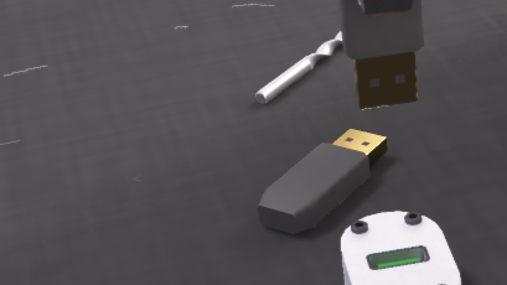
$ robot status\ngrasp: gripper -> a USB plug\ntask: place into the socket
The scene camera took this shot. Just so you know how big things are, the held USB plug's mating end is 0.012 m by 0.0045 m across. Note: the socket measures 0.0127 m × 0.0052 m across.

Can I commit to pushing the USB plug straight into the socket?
Yes. It's lined up and straight, so guide it straight in.

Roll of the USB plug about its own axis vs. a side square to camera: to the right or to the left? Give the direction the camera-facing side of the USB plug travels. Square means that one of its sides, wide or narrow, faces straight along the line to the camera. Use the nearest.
Right

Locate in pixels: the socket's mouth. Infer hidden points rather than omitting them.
(398, 257)

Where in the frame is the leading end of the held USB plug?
(387, 101)

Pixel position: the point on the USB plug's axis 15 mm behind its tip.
(382, 33)

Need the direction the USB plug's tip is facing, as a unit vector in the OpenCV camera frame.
[0.06, 0.79, 0.62]

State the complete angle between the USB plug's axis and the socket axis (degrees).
0°
